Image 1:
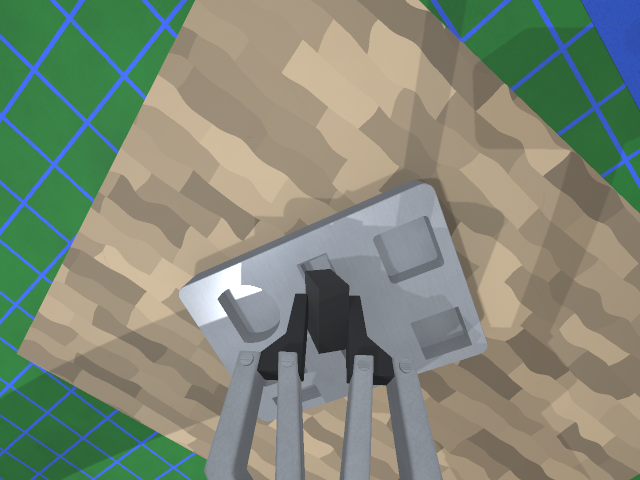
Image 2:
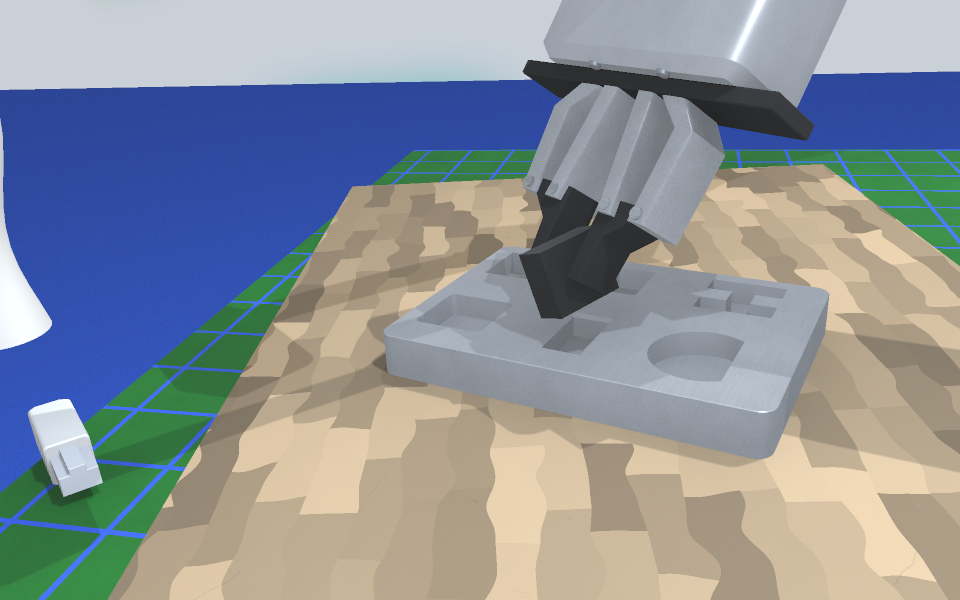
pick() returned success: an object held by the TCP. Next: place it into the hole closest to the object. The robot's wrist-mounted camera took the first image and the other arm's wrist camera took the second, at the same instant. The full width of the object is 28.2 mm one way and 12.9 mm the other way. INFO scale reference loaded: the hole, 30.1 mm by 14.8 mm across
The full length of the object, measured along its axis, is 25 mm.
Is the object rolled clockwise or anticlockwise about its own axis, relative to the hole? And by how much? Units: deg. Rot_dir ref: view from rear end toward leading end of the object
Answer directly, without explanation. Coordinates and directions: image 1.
clockwise, 26°

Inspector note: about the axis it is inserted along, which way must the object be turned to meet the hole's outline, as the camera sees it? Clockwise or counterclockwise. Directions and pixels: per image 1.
counterclockwise

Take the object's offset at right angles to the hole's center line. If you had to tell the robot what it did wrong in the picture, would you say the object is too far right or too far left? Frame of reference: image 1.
I'd say it's too far left.

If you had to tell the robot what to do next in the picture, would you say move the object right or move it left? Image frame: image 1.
I'd say move it right.

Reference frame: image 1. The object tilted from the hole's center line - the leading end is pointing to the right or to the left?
left

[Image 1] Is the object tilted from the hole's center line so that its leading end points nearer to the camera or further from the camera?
further

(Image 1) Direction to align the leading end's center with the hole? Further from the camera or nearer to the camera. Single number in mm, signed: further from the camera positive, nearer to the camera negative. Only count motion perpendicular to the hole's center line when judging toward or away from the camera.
-0.6

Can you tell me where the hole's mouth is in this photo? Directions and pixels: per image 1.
[323, 284]

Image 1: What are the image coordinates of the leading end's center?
[317, 297]

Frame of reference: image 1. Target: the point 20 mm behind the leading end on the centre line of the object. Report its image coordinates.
[330, 314]

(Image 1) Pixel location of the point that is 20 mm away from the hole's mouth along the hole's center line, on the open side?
[322, 304]

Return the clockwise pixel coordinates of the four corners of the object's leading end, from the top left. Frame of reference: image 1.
[305, 270], [330, 268], [330, 322], [305, 325]

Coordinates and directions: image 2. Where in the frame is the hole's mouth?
[575, 332]

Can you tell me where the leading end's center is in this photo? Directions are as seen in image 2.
[580, 302]

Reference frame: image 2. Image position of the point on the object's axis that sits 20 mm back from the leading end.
[562, 252]

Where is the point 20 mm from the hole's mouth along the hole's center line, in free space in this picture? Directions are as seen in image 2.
[574, 282]

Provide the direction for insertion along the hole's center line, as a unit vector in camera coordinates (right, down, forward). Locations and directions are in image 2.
[0.06, 0.92, 0.39]

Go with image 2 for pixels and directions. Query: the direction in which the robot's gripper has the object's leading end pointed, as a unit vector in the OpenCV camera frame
[0.34, 0.92, 0.20]

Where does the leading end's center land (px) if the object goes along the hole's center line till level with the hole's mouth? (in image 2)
[580, 334]

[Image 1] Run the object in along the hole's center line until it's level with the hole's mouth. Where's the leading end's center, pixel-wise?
[319, 285]
